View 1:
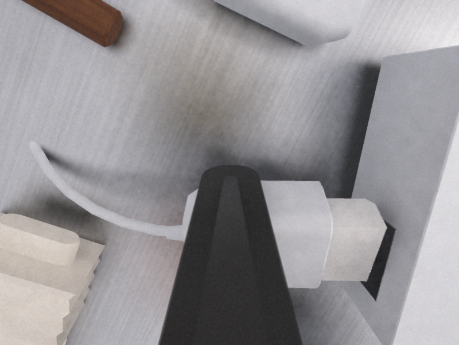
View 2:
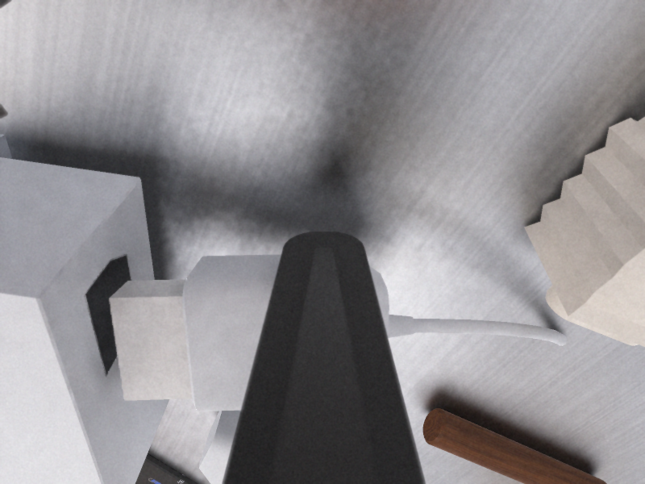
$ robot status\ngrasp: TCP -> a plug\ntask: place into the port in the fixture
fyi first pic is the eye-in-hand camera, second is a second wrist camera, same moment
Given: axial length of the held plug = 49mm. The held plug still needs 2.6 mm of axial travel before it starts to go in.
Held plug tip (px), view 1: (368, 235)
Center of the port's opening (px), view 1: (371, 252)
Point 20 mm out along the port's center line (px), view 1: (302, 247)
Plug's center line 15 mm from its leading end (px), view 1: (312, 234)
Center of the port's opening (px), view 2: (115, 308)
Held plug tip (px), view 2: (130, 332)
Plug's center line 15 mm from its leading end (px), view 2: (207, 330)
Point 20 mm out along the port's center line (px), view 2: (219, 323)
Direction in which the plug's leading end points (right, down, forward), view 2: [-1.00, 0.02, -0.03]
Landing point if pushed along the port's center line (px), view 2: (117, 330)
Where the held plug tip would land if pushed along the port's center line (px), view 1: (377, 236)
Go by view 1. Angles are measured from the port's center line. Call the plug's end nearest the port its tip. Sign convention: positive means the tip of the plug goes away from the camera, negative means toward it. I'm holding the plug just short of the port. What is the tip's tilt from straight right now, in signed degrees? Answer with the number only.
-9
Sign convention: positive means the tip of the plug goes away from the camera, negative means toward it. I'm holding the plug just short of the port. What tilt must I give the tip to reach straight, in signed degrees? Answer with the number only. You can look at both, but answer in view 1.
9
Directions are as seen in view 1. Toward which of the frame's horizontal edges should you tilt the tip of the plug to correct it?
Toward the bottom edge
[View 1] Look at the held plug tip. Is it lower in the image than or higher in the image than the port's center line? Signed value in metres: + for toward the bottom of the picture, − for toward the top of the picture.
-0.0044
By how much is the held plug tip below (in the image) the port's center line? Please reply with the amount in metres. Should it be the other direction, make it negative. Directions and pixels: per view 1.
-0.0044
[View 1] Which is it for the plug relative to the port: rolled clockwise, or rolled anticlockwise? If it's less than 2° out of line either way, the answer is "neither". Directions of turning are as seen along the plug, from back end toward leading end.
Clockwise
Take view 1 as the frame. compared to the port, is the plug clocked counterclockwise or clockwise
clockwise
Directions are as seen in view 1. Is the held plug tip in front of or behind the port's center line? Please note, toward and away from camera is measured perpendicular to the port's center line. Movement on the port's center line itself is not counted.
In front
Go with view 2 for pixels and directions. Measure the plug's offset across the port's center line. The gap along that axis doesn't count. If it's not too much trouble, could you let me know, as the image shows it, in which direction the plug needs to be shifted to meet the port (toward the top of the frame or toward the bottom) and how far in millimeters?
Toward the top of the frame, 4.1 mm
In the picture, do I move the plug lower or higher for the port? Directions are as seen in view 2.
Move it higher in the picture.
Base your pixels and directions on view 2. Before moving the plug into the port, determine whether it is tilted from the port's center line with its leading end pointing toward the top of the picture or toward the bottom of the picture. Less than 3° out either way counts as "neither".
Down
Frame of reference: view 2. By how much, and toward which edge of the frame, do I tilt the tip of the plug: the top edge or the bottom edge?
9° toward the top edge
